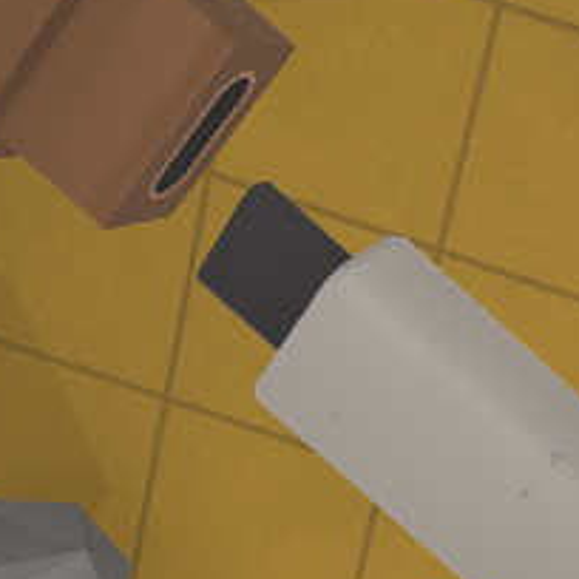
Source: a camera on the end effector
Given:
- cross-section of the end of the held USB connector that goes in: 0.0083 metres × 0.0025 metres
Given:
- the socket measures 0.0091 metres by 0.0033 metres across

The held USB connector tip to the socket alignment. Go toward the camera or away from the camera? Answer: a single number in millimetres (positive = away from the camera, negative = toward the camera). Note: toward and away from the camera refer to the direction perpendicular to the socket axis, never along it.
2.0
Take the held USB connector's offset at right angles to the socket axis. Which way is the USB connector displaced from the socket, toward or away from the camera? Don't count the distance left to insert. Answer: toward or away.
toward
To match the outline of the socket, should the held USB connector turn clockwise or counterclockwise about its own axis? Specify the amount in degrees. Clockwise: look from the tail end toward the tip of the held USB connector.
clockwise, 16.4°
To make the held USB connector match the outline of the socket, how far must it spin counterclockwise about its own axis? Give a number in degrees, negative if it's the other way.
-16.4
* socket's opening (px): (201, 135)
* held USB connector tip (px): (230, 229)
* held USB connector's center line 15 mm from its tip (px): (426, 404)
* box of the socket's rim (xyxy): [154, 77, 249, 193]
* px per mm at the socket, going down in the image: 17.0
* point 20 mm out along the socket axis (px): (457, 366)
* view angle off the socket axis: 72.3°
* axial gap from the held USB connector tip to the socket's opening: 5.4 mm
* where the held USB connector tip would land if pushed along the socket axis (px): (157, 164)
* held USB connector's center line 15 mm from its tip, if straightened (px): (426, 404)
